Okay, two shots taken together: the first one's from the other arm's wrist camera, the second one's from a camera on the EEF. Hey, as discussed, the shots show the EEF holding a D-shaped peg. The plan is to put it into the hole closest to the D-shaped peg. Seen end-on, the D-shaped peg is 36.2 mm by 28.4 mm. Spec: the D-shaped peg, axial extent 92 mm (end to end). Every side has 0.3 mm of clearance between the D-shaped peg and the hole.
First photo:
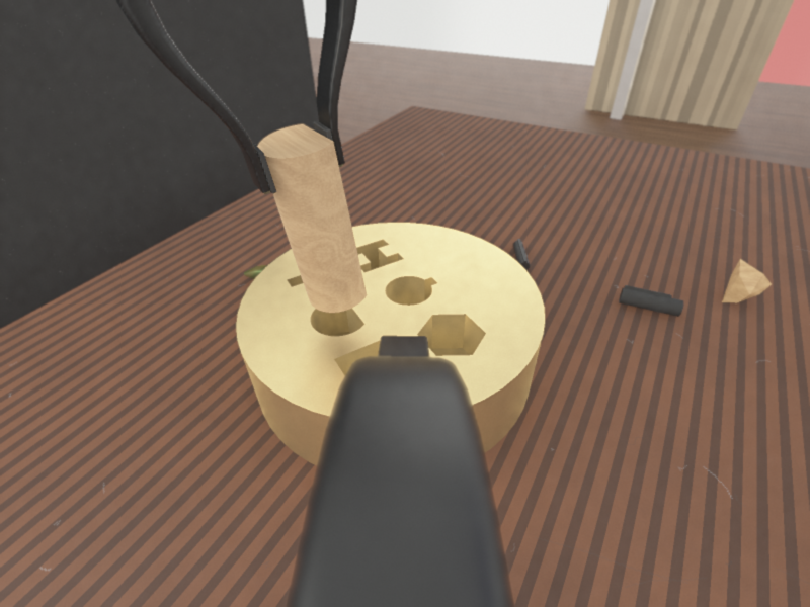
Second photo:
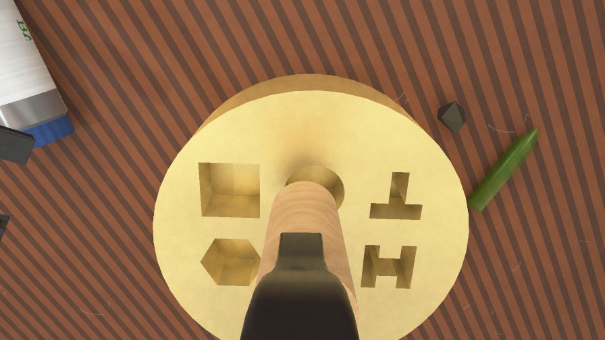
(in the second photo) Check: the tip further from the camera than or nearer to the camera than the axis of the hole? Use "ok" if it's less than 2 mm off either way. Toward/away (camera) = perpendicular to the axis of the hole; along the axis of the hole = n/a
ok
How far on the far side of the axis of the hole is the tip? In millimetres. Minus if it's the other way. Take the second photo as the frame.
-0.6
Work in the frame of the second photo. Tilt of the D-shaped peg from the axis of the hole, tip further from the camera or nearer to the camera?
Further
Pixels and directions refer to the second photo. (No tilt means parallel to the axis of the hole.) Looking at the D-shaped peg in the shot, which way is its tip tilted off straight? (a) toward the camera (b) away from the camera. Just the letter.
b
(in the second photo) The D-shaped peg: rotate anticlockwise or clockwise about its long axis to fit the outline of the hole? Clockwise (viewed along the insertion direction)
Clockwise
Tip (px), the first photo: [338, 291]
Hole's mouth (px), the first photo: [339, 316]
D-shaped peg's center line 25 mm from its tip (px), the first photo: [329, 257]
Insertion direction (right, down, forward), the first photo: [0.02, 0.77, 0.64]
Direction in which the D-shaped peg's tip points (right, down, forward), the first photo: [0.10, 0.73, 0.68]
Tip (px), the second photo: [304, 212]
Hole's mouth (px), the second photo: [314, 193]
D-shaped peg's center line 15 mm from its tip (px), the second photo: [304, 223]
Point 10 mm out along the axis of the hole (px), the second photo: [314, 201]
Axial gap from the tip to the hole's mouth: 24.6 mm
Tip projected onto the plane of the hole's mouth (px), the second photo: [303, 193]
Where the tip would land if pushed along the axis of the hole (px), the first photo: [343, 321]
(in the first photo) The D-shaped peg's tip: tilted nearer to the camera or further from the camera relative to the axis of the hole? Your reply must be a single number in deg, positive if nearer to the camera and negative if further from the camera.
-2
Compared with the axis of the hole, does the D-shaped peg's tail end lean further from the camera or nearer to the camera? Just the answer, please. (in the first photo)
Nearer
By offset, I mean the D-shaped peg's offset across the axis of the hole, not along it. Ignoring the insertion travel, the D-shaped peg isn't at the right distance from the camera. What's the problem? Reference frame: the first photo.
It's too close to the camera.
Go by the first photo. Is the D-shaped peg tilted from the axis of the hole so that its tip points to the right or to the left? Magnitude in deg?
5 degrees right
